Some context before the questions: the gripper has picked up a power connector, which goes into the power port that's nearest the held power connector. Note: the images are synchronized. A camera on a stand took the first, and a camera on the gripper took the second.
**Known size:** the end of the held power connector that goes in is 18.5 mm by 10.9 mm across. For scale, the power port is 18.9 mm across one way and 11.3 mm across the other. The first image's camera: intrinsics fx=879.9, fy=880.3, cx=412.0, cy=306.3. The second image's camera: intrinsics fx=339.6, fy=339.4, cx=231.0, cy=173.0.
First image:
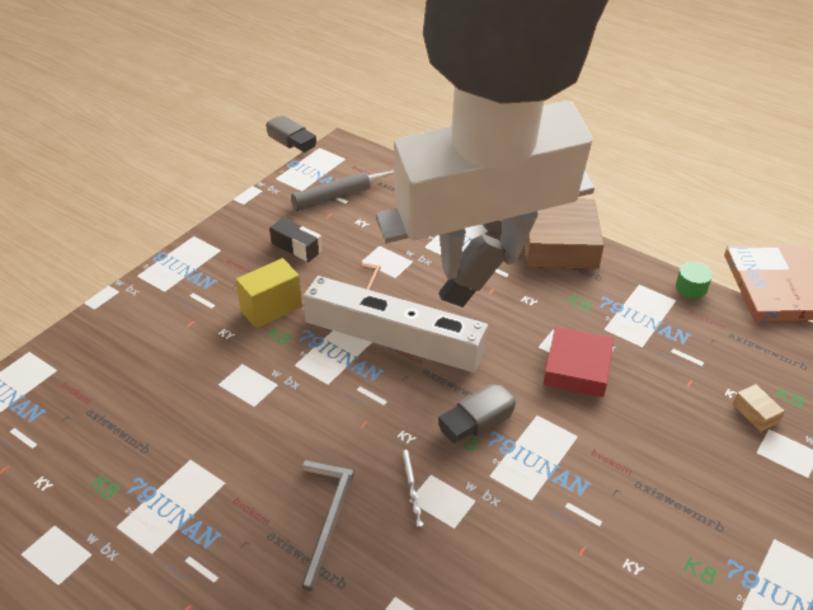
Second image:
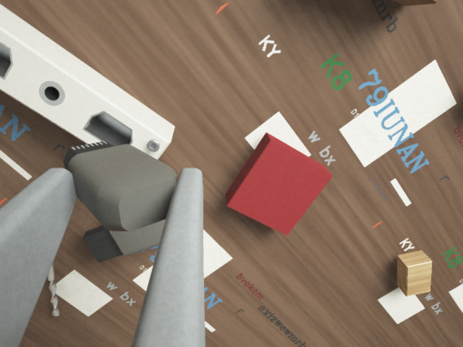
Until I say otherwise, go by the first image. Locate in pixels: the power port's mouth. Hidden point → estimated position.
x=449, y=324

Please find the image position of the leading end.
x=449, y=298

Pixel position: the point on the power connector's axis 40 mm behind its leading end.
x=485, y=253

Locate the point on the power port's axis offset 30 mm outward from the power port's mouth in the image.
x=451, y=291

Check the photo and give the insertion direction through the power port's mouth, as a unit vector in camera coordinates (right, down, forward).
[-0.01, 0.73, 0.69]

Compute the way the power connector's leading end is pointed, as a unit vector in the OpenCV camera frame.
[-0.55, 0.72, 0.43]

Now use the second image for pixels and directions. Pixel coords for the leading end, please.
x=90, y=157

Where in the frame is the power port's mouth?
x=110, y=131

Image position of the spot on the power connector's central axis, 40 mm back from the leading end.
x=136, y=194

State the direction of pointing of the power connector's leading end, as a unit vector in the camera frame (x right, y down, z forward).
[-0.63, -0.29, 0.72]

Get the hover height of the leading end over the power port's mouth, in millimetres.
26.0 mm

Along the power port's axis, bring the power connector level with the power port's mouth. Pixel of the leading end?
x=107, y=136

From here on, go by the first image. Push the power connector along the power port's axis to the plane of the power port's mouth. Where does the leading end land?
x=447, y=327

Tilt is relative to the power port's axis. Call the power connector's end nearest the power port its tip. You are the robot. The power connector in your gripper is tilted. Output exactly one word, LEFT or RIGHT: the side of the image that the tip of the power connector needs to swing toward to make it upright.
RIGHT

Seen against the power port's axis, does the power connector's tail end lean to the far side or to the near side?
Far side

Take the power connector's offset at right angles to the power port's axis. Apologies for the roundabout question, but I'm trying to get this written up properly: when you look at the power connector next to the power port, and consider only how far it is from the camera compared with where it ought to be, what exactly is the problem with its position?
It's too close to the camera

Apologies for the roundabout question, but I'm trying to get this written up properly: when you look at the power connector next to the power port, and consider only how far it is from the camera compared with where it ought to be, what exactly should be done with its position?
Move it farther from the camera

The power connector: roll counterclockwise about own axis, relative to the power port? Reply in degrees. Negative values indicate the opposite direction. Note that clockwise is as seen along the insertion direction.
38

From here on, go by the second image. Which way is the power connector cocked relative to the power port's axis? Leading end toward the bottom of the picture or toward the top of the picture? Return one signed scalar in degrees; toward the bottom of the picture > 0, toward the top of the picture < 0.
1

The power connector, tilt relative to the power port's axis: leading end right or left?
Left
